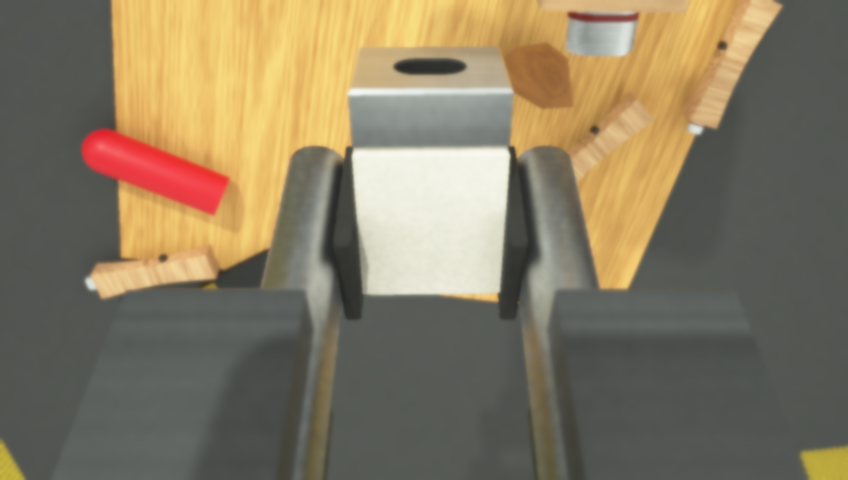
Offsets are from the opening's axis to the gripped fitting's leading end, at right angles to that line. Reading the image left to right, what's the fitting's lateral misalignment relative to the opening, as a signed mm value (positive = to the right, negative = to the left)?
+20 mm
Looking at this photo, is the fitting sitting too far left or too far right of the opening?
It's sitting too far right.
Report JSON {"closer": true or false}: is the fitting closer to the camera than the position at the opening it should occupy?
{"closer": false}
